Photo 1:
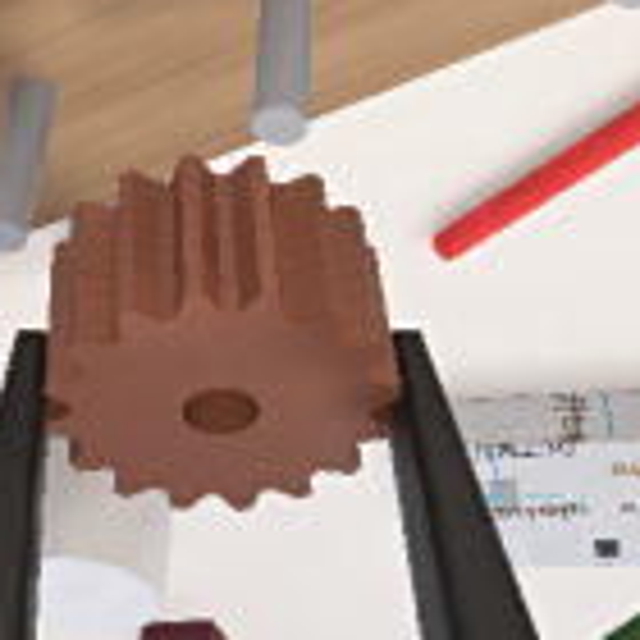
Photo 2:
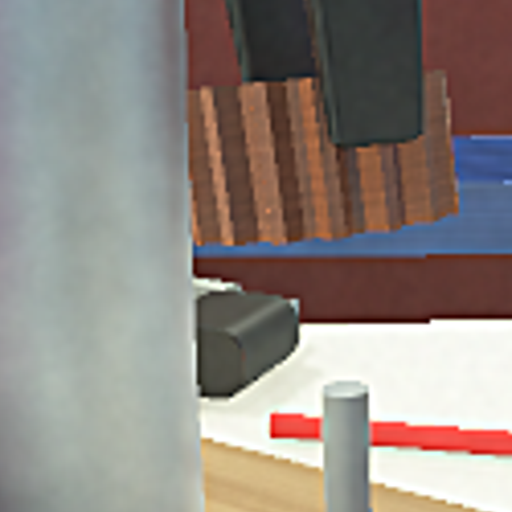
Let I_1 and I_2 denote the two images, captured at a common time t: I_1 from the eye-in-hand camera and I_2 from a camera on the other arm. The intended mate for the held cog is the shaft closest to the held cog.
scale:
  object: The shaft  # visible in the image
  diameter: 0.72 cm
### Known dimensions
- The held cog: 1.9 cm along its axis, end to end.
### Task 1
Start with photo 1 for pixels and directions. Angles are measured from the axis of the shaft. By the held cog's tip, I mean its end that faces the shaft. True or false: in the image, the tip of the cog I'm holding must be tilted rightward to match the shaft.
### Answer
True
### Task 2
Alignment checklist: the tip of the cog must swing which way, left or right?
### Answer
right
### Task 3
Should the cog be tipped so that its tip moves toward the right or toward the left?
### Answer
Its tip should move toward the right.
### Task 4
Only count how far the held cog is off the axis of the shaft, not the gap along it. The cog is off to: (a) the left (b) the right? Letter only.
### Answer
a
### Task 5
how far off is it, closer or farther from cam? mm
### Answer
closer, 3.9 mm
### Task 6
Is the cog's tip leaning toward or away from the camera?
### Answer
It's leaning away from the camera.
